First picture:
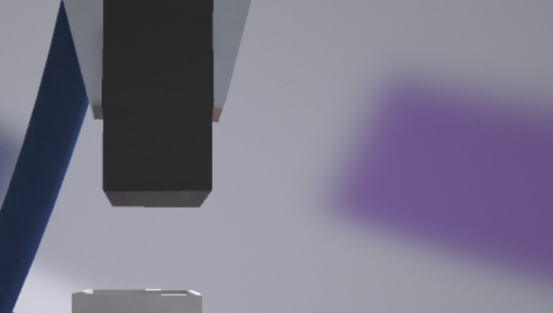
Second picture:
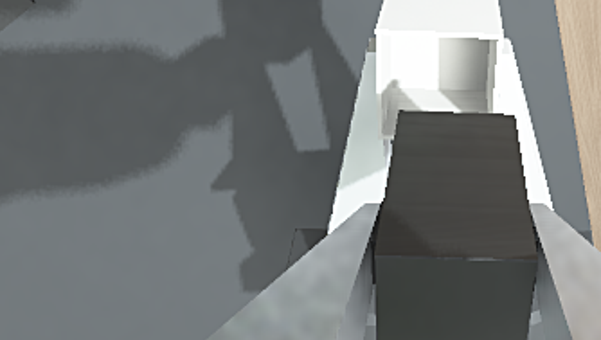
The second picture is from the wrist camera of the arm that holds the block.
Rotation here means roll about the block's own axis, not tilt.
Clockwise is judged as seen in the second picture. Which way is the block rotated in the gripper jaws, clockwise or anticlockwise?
Clockwise

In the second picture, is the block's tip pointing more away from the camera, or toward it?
Away

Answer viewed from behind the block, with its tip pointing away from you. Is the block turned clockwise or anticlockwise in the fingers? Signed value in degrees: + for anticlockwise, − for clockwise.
-2

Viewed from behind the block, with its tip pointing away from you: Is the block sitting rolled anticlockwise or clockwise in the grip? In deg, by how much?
Clockwise, 2 degrees
